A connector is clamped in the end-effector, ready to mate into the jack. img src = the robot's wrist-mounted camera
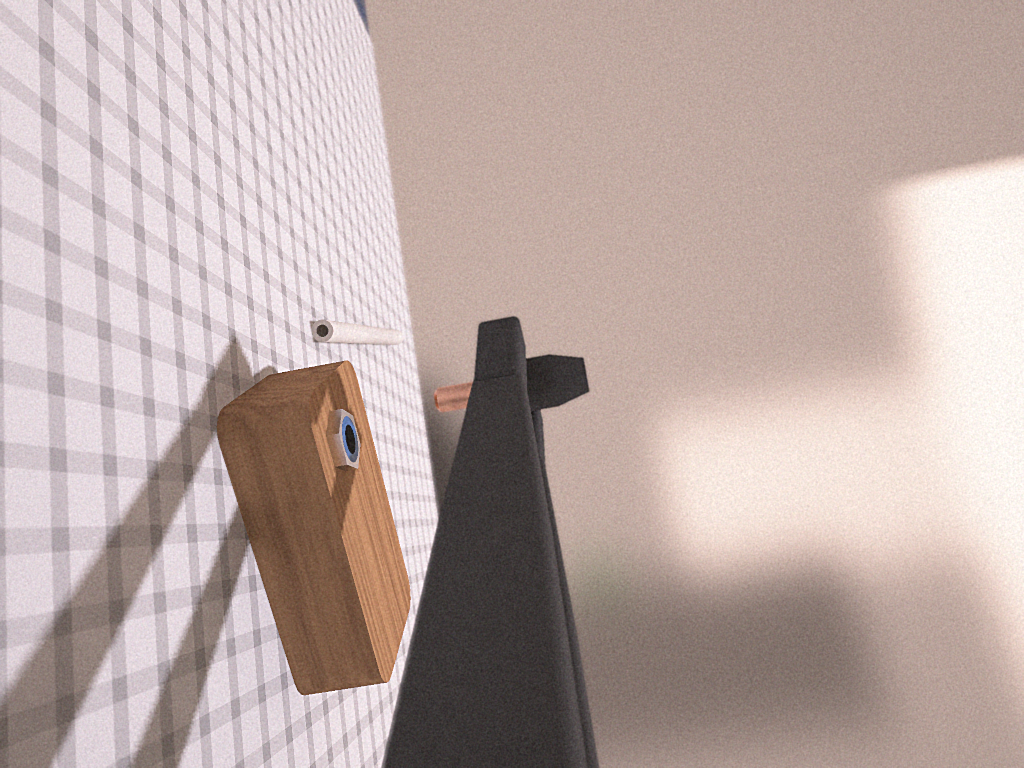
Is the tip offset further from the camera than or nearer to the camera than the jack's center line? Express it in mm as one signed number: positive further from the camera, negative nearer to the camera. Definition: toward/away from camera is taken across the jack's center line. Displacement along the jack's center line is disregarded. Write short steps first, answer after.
Tip at (436, 400), jack at (350, 439)
Gap along the axis ≈ 18.1 mm
Pushed straight in, it lands at (355, 415)
Its miss has a component of 9.1 px further from the camera
Scale that way ≈ 1.42 px/mm
Offset = 9.1 / 1.42 = 6.4 mm
Final answer: 6.4
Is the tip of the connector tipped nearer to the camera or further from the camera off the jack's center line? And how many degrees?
further, 3°
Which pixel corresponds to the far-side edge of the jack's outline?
(354, 438)
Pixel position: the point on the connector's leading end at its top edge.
(435, 391)
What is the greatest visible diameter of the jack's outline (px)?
30 px
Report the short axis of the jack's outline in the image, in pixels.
9 px
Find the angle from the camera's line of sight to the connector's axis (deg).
77°
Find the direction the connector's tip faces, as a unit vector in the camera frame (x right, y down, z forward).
[-0.98, 0.17, 0.11]
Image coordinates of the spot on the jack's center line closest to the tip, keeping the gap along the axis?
(435, 424)
